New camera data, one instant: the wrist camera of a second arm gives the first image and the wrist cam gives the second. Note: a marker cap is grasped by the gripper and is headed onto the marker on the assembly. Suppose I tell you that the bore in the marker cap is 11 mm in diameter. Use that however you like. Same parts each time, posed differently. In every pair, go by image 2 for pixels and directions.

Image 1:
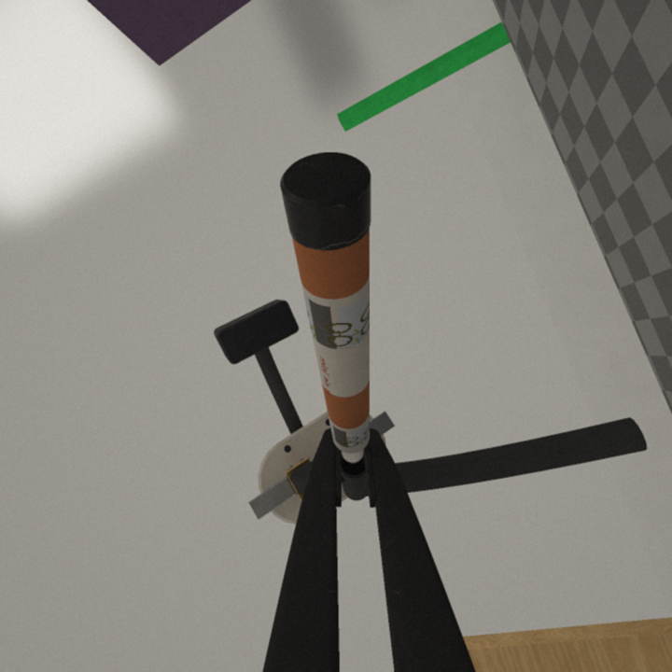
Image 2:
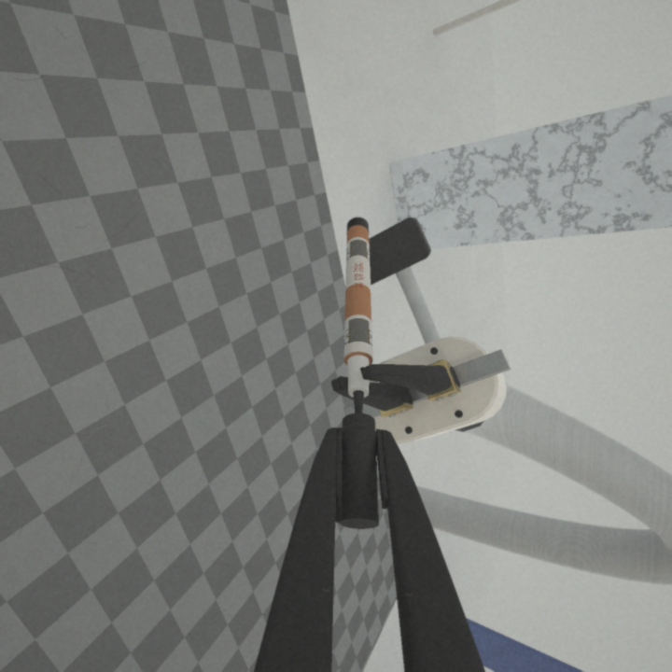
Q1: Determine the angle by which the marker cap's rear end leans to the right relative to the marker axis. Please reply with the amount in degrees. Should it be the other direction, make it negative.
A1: 0

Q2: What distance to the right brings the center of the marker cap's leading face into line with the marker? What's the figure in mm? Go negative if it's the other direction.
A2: 0.0

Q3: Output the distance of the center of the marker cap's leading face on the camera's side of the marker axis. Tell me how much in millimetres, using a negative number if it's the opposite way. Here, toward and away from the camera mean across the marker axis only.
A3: 0.0

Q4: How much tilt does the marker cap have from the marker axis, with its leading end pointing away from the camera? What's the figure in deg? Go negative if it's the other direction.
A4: 0
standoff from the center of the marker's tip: 1.9 mm

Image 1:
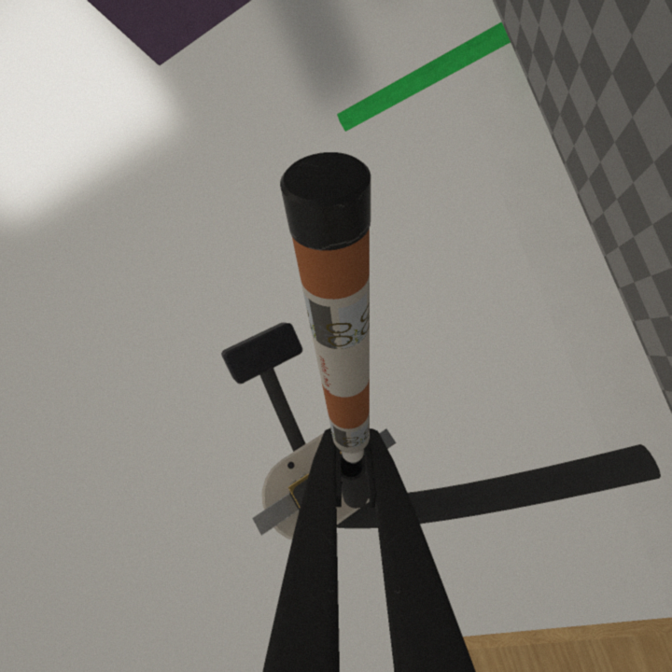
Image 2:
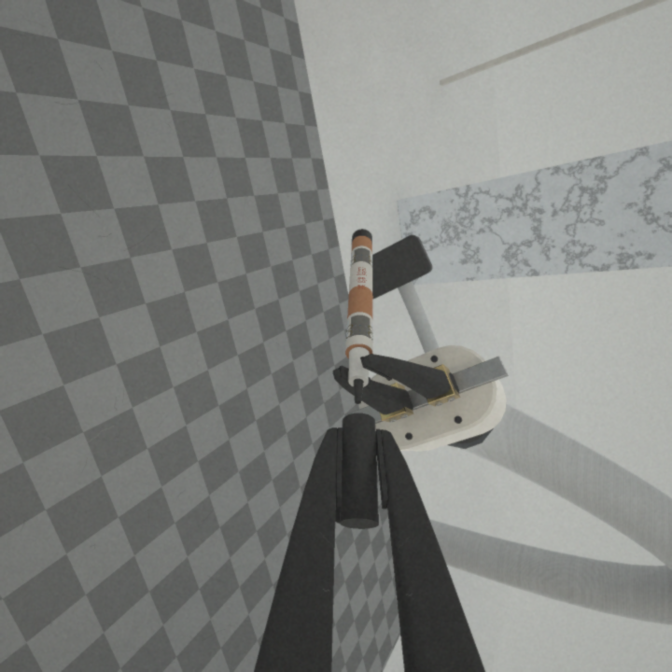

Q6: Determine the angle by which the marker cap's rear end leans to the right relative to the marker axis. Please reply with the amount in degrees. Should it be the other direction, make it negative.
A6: +1

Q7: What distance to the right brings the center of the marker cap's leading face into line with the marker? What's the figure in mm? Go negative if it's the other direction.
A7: -0.5

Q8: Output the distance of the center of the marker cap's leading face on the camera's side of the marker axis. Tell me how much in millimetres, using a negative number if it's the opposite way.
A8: +2.0

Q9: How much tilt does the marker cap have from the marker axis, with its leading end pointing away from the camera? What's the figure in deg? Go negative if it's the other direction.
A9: -5
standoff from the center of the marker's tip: 10.2 mm

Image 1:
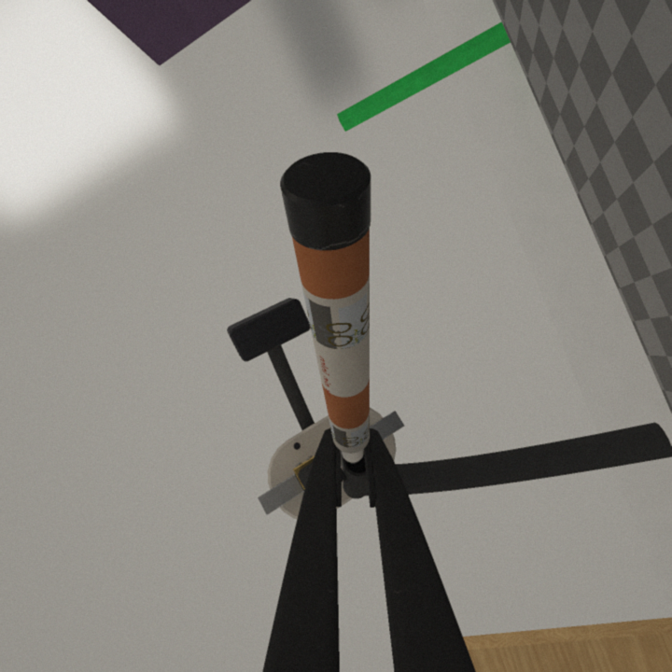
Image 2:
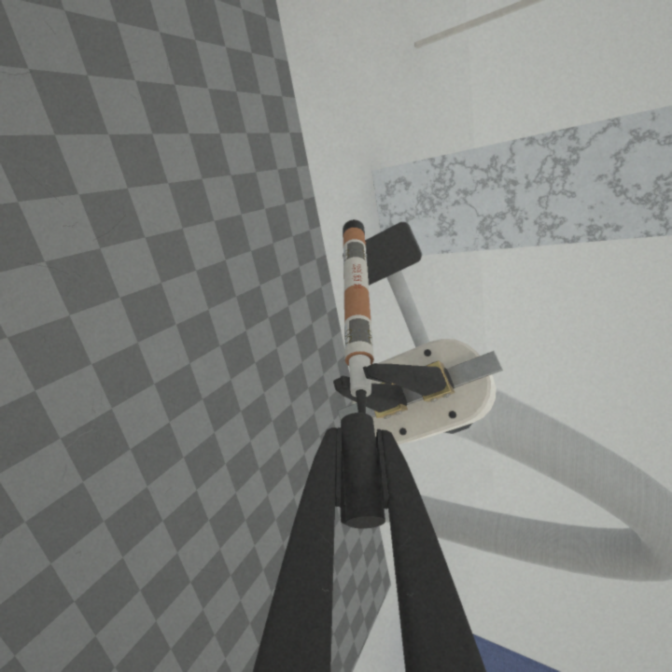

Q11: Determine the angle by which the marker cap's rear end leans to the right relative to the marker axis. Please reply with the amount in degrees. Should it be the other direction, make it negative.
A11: +3

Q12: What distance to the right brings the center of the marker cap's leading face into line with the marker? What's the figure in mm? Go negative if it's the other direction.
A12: +2.2

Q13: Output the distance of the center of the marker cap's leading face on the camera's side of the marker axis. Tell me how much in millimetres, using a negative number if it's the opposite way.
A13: 0.0

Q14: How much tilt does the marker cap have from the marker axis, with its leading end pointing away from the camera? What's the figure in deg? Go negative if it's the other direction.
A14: +1
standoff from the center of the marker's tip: 2.4 mm

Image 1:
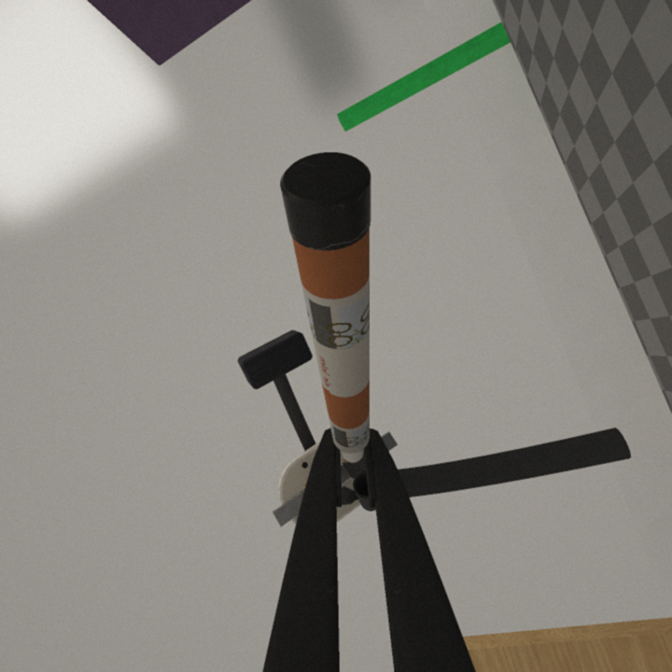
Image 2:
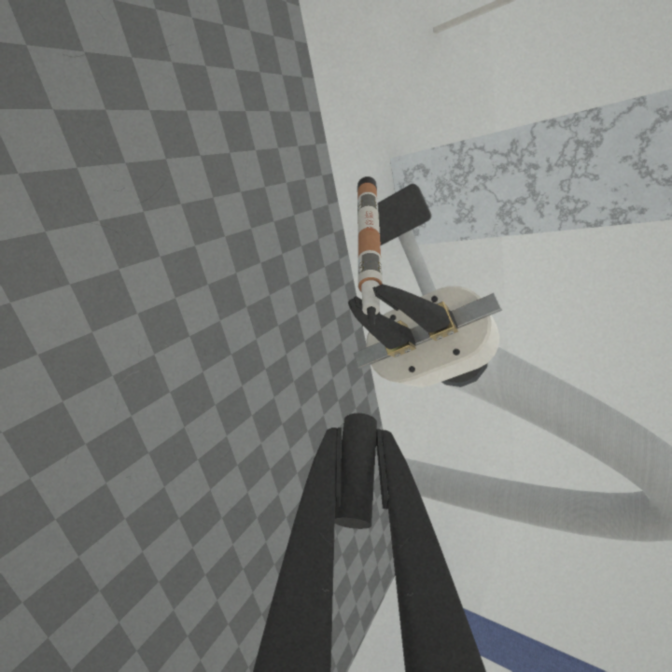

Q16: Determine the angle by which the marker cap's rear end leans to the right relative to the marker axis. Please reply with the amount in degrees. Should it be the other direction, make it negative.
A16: -5

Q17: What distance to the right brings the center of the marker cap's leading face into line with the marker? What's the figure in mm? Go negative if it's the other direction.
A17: +5.8

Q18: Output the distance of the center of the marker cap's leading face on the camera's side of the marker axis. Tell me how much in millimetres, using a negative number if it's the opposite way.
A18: +1.1

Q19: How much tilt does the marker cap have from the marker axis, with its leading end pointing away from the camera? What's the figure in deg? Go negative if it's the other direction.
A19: 0
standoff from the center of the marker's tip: 50.9 mm

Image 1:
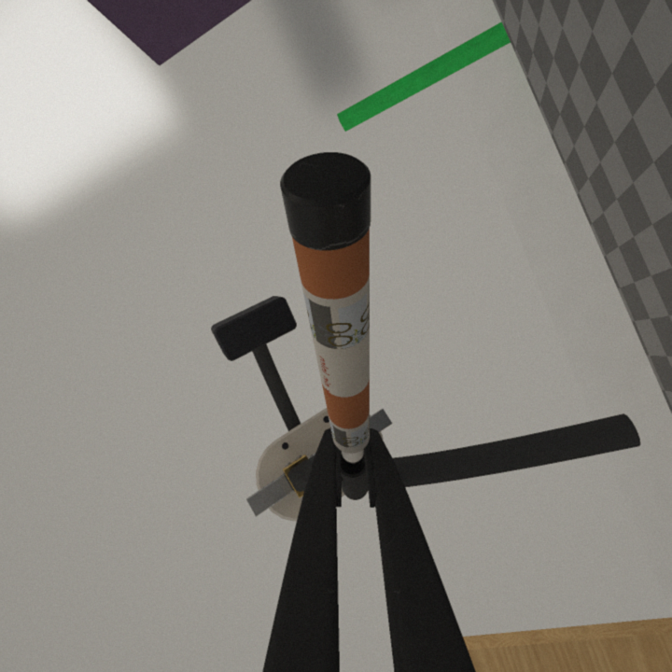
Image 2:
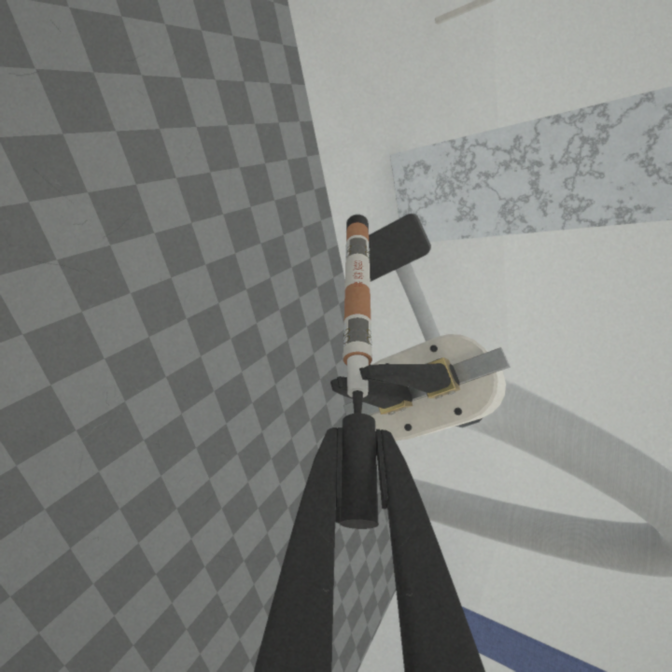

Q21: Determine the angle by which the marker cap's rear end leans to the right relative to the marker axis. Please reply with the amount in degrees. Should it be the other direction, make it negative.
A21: 0

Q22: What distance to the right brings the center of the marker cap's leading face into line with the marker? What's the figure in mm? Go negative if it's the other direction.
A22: -0.4

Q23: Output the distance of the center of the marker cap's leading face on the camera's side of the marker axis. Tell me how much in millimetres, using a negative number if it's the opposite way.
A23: +0.5

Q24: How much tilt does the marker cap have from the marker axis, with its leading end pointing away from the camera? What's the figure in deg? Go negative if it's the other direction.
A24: 0
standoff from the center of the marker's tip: 1.9 mm

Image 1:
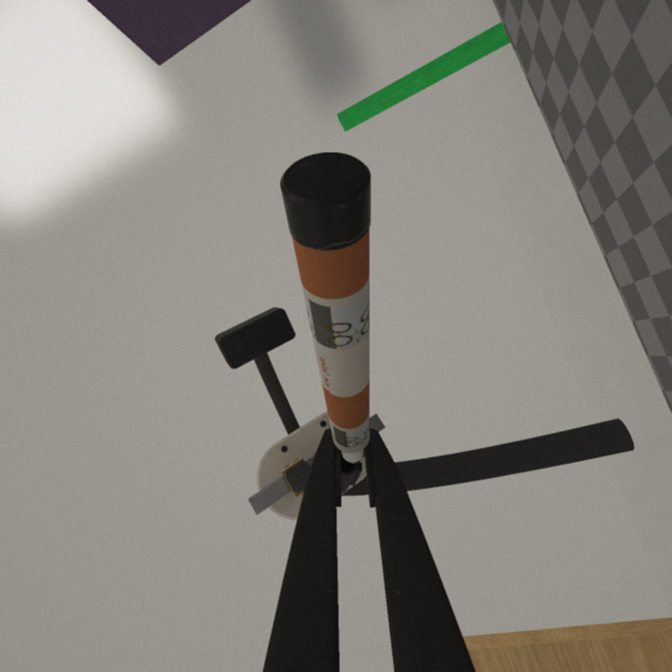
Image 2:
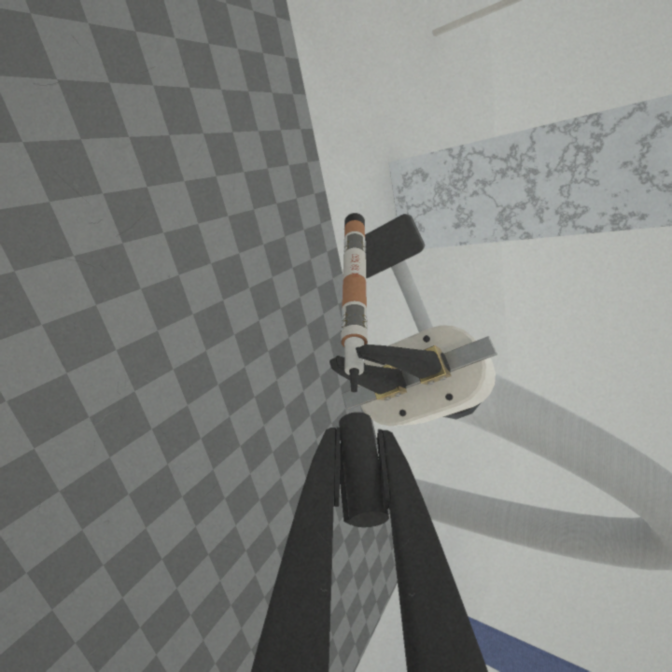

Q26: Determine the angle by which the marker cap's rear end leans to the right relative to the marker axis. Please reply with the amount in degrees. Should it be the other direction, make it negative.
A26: +7

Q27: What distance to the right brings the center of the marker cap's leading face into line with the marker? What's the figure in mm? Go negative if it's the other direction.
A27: -0.4

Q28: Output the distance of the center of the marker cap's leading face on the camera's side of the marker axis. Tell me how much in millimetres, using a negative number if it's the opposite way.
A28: +7.6

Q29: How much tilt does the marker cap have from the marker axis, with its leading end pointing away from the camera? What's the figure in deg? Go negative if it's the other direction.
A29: +6
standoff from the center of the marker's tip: 18.7 mm
